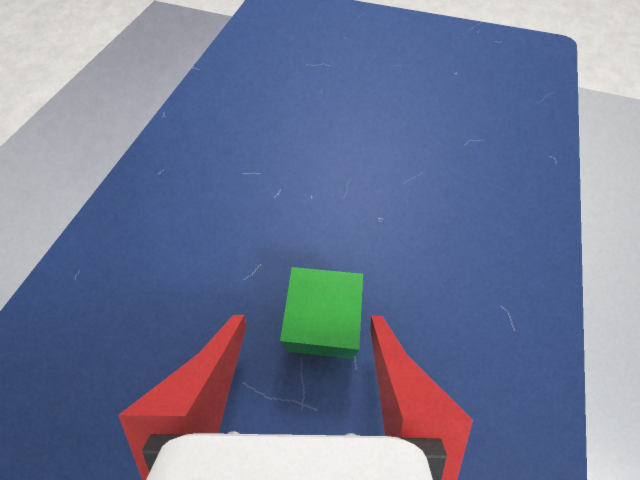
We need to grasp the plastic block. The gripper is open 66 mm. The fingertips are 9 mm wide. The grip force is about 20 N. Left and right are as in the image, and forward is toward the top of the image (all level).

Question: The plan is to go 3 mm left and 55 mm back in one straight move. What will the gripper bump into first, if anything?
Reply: Nothing
